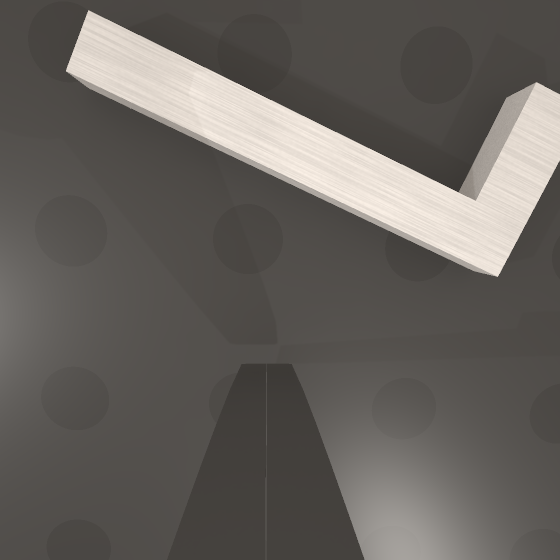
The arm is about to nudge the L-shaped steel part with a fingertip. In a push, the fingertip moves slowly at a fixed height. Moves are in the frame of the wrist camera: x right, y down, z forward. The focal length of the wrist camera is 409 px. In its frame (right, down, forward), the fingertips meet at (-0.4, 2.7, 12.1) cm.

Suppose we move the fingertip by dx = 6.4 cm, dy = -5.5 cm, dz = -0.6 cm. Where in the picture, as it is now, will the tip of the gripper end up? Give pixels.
(493, 179)

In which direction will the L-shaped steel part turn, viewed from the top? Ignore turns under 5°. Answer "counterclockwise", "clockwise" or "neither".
counterclockwise

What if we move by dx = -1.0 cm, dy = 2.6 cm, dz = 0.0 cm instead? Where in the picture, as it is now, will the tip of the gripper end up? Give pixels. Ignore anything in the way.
(233, 455)
